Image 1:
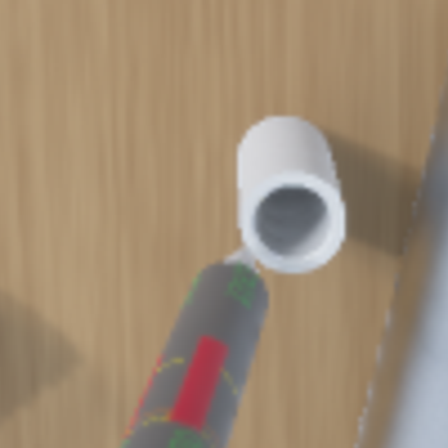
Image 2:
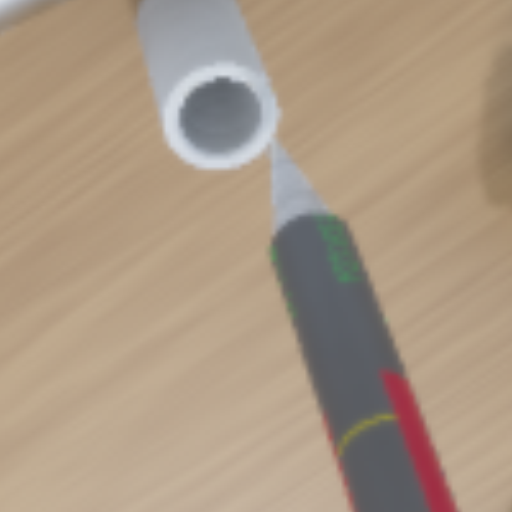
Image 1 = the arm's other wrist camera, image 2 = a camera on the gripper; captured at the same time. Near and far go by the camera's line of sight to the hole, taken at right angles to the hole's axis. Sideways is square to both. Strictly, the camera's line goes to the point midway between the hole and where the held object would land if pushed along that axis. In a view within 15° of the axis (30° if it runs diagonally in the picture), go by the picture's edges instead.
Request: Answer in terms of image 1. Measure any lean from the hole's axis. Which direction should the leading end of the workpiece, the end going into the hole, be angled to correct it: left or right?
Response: left
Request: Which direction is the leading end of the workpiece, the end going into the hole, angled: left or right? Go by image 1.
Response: right
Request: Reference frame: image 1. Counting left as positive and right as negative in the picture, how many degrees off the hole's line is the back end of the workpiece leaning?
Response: 7°
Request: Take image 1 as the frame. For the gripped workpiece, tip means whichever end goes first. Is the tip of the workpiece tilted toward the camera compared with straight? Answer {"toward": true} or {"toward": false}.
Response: {"toward": false}
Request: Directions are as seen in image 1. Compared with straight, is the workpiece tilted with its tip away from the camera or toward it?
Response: It's tilted with its tip away from the camera.
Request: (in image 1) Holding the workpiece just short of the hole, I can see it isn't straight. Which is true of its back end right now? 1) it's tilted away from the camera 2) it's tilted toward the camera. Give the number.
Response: 2
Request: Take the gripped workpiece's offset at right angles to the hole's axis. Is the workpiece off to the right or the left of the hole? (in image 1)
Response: It's off to the left.
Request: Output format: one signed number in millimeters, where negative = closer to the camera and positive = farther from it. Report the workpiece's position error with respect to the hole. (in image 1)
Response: 2
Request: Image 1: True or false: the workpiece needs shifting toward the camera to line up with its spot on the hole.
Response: True
